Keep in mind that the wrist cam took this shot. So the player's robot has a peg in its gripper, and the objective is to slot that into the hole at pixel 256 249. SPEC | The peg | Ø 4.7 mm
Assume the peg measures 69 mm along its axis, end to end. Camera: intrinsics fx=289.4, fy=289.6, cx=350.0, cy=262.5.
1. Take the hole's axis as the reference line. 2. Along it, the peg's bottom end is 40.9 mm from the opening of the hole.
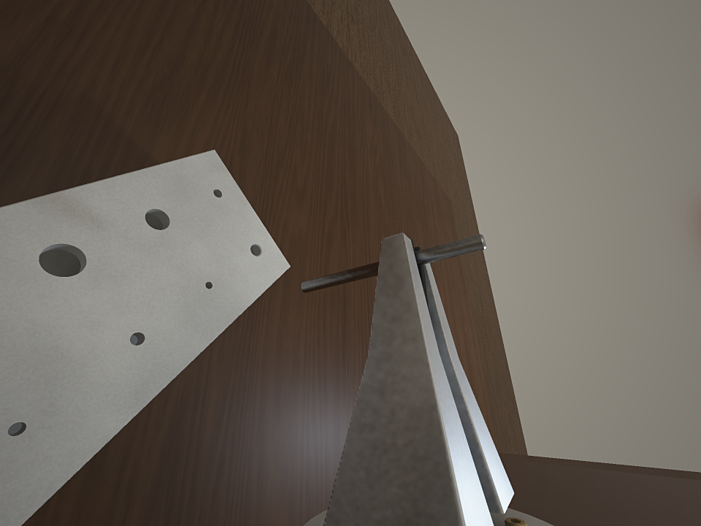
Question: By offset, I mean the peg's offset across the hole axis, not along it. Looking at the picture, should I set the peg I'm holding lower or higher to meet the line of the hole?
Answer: higher

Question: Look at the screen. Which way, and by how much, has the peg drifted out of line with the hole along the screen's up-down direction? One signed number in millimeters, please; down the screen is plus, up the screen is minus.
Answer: +23.9 mm

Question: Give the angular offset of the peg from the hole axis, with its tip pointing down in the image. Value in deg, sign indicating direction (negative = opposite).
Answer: -2

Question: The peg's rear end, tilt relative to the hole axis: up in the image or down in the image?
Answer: down

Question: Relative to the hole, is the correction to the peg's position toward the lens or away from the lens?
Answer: Away from the lens

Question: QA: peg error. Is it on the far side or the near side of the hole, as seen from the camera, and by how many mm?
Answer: Near side, 19.5 mm

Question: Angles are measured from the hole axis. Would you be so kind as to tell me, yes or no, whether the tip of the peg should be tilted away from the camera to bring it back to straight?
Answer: Yes

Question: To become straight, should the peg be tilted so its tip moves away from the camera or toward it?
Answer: It should be tilted so its tip moves away from the camera.
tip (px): [304, 287]
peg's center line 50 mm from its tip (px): [421, 257]
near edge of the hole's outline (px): [251, 251]
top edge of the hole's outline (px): [254, 244]
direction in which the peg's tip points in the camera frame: [-0.83, 0.23, 0.51]
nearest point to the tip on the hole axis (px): [311, 225]
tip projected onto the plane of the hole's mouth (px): [244, 304]
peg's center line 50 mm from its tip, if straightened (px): [417, 254]
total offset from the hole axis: 30.9 mm
